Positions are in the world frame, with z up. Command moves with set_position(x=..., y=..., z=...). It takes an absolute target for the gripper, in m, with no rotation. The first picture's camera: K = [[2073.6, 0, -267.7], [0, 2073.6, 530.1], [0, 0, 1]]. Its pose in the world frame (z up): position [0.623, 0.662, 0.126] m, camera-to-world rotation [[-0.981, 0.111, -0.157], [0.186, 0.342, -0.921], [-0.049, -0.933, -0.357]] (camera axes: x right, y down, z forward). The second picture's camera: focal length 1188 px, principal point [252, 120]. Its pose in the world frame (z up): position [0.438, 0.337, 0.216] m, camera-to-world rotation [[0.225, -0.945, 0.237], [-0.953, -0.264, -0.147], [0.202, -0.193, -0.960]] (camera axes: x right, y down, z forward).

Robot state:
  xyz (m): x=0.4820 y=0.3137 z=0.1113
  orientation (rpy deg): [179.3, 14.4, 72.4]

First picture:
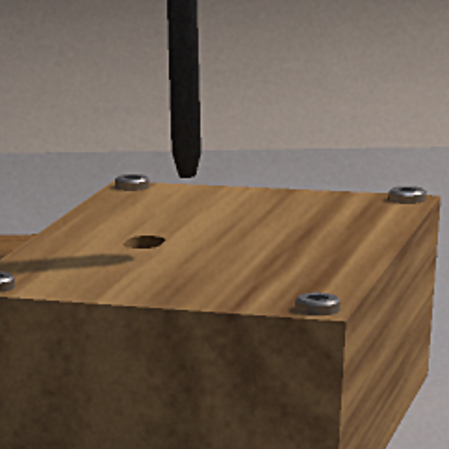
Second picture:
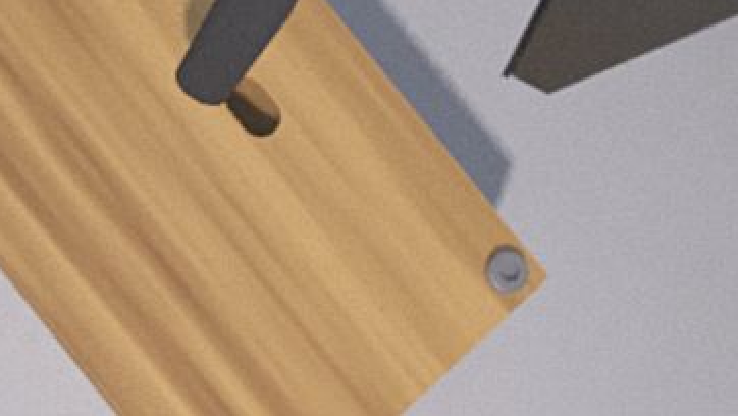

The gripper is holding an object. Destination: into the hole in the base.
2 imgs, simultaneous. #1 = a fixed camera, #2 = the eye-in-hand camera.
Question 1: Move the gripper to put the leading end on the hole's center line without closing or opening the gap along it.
set_position(x=0.4855, y=0.3032, z=0.1113)

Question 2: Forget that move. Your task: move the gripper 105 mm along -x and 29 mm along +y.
set_position(x=0.3770, y=0.3427, z=0.1113)
